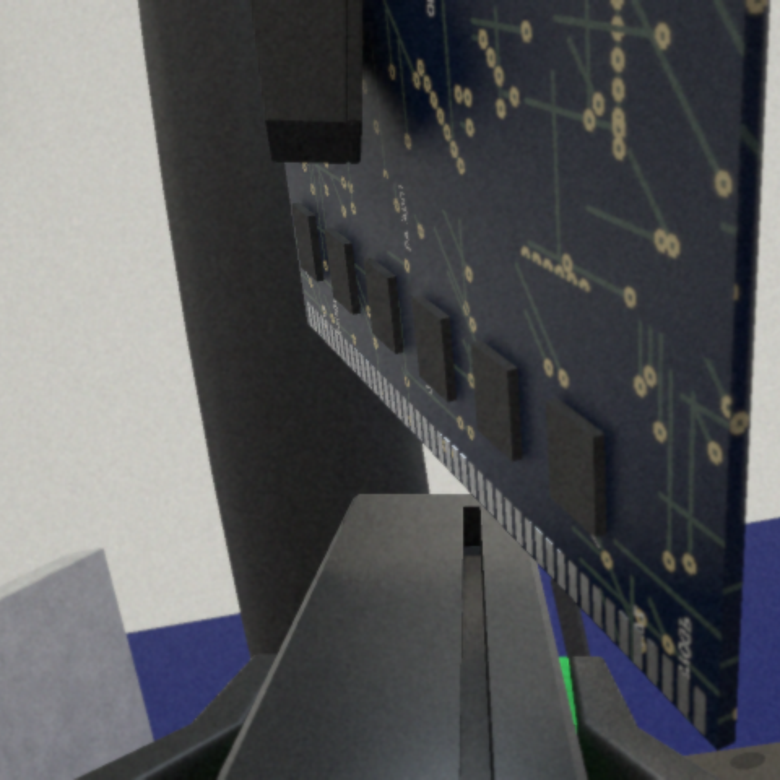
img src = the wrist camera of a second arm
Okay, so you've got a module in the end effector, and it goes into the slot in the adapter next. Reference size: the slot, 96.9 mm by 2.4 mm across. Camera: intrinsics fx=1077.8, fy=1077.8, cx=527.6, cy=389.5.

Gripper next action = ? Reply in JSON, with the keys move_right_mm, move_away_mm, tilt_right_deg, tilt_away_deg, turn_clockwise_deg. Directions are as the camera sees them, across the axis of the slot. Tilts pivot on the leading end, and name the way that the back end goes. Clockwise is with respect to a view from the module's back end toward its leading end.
{"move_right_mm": 2.6, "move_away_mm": -7.8, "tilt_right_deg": 4, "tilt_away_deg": 18, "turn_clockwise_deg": 24}
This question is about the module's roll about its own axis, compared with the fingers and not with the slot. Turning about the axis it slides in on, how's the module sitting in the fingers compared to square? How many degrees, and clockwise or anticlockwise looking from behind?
18 degrees anticlockwise
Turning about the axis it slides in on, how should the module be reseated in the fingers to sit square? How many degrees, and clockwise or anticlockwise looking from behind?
18 degrees clockwise
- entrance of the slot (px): [474, 614]
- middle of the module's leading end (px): [449, 463]
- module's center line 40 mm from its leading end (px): [414, 76]
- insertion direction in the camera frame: [-0.01, 0.99, 0.12]
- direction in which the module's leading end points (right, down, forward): [0.05, 0.90, 0.43]
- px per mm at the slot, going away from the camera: 3.2
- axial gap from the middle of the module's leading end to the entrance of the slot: 13.9 mm
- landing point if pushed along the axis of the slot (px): [449, 591]
